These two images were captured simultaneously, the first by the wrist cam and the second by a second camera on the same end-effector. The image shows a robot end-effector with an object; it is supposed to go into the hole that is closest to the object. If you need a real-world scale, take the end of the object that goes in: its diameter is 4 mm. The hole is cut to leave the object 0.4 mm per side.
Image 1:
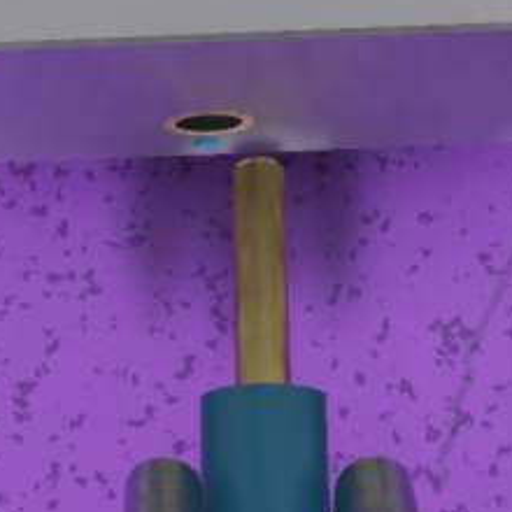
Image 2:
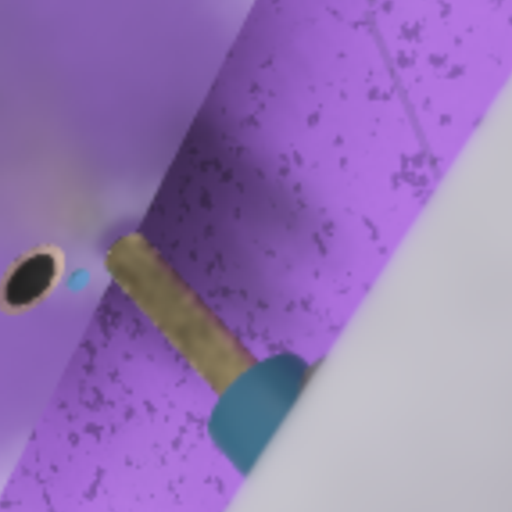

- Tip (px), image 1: (258, 164)
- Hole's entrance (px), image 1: (208, 123)
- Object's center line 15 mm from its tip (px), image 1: (262, 357)
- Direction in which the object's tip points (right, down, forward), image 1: [0.00, -0.96, 0.29]
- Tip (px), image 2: (122, 250)
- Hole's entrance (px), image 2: (30, 279)
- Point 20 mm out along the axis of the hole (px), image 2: (215, 446)
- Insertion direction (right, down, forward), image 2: [-0.73, -0.64, 0.24]
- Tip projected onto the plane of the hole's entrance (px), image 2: (108, 238)
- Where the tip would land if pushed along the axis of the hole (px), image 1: (257, 143)
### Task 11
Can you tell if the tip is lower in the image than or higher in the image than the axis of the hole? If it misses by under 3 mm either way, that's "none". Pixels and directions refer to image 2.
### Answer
Higher
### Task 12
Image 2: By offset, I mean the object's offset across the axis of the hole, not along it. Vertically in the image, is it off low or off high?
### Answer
High
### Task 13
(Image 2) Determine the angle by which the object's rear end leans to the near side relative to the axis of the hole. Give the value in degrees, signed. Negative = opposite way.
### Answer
7
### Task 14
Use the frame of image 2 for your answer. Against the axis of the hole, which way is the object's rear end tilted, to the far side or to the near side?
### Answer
Near side
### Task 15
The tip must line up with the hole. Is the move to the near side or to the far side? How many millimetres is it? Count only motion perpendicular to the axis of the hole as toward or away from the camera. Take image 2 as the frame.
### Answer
4.2 mm to the near side
